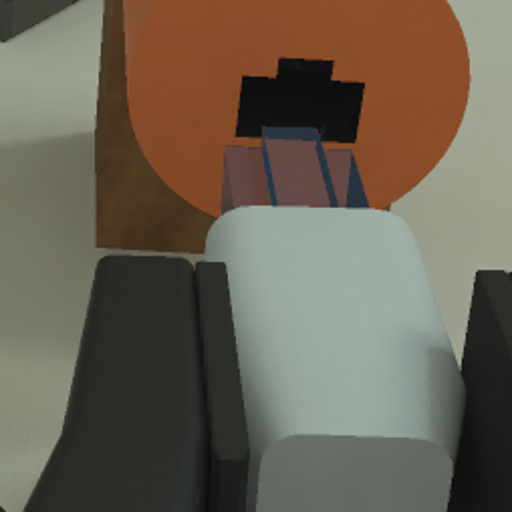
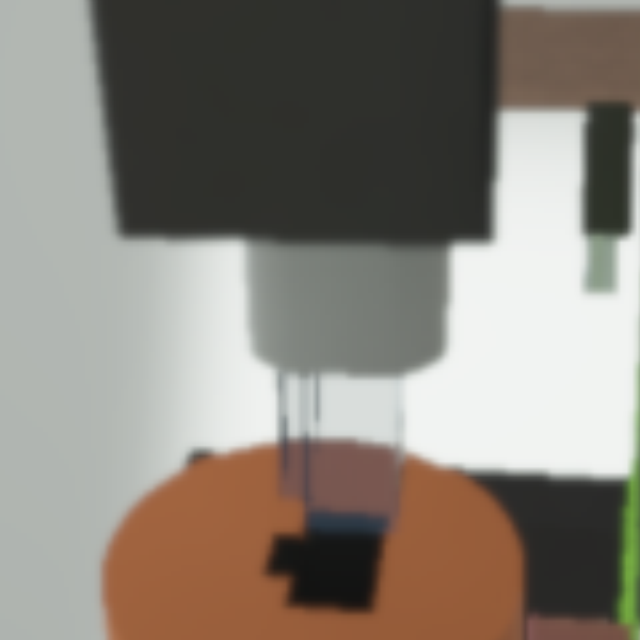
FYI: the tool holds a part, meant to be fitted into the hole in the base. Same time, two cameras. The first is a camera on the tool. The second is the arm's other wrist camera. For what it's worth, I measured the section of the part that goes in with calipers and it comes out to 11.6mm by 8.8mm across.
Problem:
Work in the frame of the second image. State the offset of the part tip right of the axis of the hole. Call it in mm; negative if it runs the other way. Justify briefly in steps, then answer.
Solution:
Tip at (357,483), hole at (338,559)
Gap along the axis ≈ 9.3 mm
Pushed straight in, it lands at (360,580)
Its miss has a component of 21.1 px right
Scale that way ≈ 12.82 px/mm
Offset = 21.1 / 12.82 = 1.6 mm
=> 1.6

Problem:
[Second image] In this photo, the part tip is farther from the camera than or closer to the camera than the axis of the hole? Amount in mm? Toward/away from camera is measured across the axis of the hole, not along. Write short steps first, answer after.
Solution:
The second image: tip at (357,483), hole at (338,559)
The first image: tip at (285,176), hole at (299,109)
Let g be the gap along the axis, d the offset away from the second image's camera, and s the offset to the right in the second image
s ≈ 1.6 mm
In the second image it looks 5.5 mm out along the axis: 0.77 g + 0.64 d = 5.5
In the first image it looks -2.8 mm across the axis (right is positive): 0.98 d - 0.2 s = -2.8
Solving: g = 9.2 mm, d = -2.5 mm
=> 2.5 mm closer

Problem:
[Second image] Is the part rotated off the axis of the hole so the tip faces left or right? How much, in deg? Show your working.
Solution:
Tip at (357,483)
10 mm back along its center line: (354,372)
If it were straight, that would be at (354,371)
The difference has a component of 0.0 px right
At about 13.76 px/mm, that's 0.0 / 13.76 = 0.0 mm
Its tail end leans asin(0.0 / 10) = 0° that way
=> 0°

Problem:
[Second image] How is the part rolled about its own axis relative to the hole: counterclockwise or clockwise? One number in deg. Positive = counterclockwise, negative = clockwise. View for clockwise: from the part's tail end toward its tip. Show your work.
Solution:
Across its tip, its midline runs from (299,480) to (416,485)
Matched to the hole, that would run from (299,479) to (416,487)
So it's rolled about 3° counterclockwise
=> 3
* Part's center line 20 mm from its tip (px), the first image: (313,311)
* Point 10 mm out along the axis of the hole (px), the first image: (313,163)
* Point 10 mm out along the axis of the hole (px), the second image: (335,455)
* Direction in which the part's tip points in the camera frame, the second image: [0.04, 0.90, 0.43]
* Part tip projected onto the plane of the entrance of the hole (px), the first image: (273,126)

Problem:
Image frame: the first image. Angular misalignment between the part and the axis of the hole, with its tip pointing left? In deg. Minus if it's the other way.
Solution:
-1
